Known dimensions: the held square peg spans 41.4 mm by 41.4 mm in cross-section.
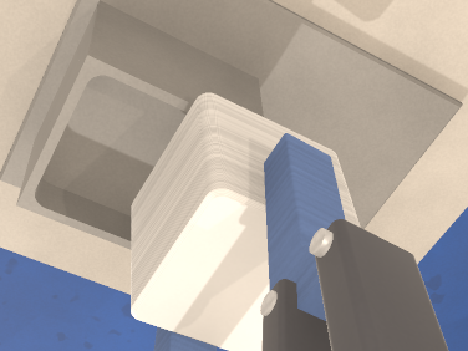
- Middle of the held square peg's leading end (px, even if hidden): (233, 181)
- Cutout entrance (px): (139, 172)
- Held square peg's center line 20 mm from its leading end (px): (240, 228)
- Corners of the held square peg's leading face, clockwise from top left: (204, 91), (335, 154), (257, 256), (132, 207)
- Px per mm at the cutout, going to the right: 3.9
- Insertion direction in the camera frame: [-0.06, -0.63, 0.77]
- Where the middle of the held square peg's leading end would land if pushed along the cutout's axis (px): (232, 176)
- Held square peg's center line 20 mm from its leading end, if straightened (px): (236, 226)
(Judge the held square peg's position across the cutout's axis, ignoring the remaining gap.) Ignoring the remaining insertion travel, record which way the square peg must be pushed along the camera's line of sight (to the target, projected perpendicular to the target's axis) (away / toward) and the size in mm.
Toward, 0.7 mm
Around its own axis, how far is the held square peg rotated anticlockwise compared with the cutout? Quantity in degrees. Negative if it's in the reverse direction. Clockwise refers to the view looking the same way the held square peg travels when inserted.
-1.5
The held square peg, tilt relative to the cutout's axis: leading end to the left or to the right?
Left
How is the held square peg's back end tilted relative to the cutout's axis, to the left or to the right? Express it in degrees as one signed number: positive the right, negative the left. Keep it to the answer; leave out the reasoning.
+2.8
